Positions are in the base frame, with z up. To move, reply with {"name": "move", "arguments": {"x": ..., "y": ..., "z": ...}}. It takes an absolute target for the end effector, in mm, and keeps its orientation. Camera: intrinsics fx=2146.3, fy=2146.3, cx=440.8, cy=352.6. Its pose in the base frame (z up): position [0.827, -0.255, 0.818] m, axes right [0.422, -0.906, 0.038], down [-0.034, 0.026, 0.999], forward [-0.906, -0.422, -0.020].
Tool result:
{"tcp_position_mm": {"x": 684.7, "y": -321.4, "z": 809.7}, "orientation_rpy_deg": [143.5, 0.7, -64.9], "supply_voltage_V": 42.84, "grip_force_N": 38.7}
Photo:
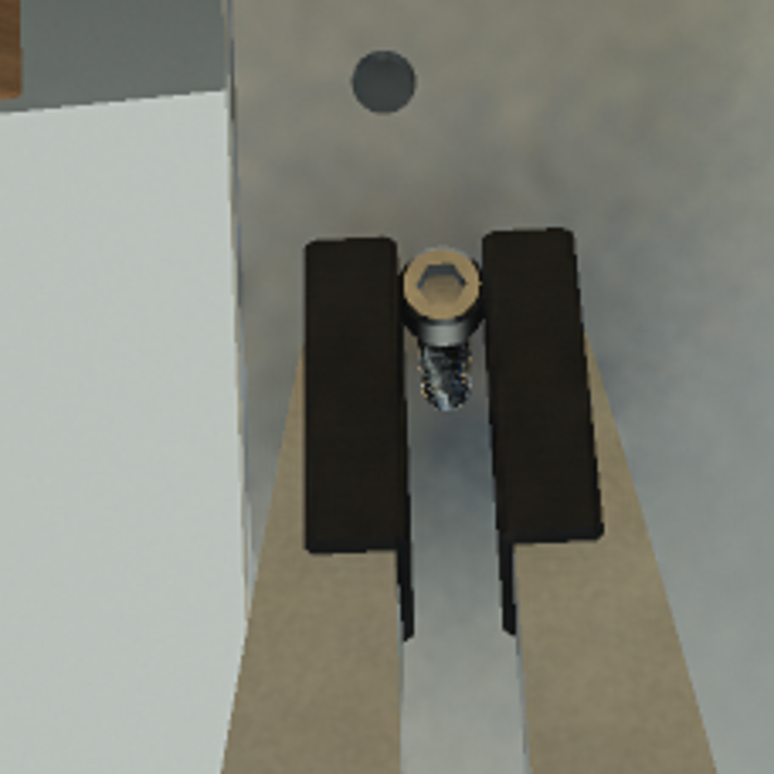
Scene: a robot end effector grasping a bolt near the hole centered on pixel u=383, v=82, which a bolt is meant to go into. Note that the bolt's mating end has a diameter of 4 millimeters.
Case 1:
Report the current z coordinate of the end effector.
809.7 mm
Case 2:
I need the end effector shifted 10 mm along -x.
{"name": "move", "arguments": {"x": 674.7, "y": -321.4, "z": 809.7}}
